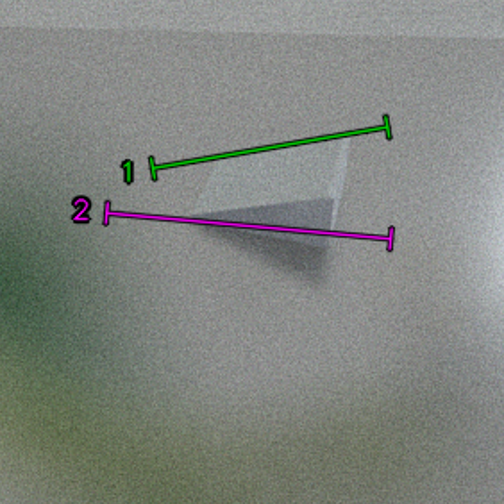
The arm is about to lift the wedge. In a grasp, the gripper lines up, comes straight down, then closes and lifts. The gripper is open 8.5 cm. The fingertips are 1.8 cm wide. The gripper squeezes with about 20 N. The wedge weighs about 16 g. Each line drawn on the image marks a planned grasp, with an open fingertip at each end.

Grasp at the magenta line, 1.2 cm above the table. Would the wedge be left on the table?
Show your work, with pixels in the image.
Open fingertips: (106, 213) and (390, 238)
Way in: clear.
The fingers overlap it by 1.1 cm from their tips.
They meet a corner or a slope.
That's too steep for friction to hold.
Answer: Yes.
